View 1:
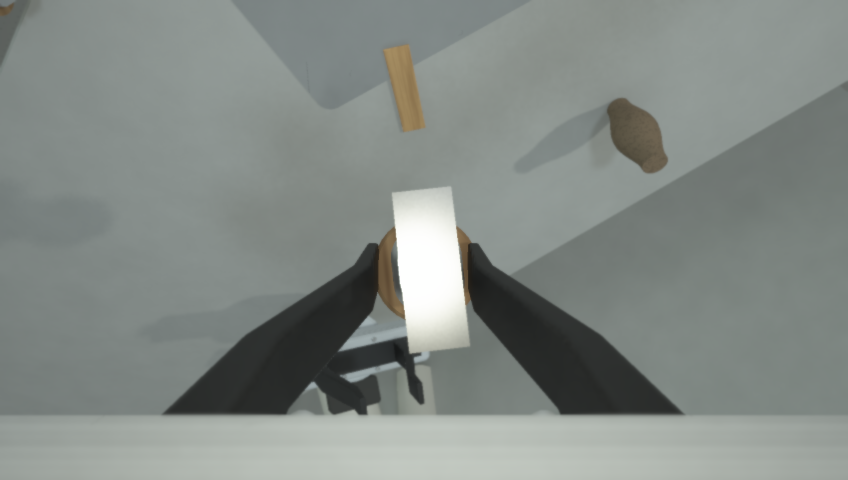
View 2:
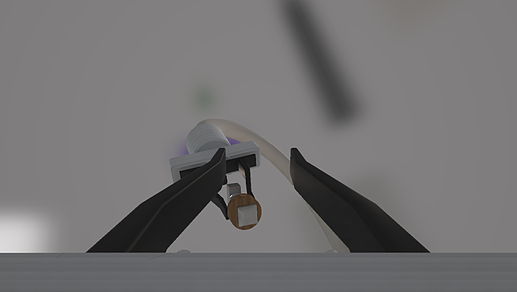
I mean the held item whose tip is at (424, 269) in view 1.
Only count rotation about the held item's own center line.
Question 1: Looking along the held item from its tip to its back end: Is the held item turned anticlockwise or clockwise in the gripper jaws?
Clockwise
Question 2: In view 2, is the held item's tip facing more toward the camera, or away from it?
Toward
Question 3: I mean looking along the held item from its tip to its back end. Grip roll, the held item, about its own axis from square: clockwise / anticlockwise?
Clockwise
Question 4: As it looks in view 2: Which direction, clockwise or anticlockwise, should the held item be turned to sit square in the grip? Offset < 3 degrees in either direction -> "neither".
Anticlockwise
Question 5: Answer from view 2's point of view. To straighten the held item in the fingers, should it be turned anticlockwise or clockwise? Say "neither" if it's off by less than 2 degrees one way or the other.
Anticlockwise
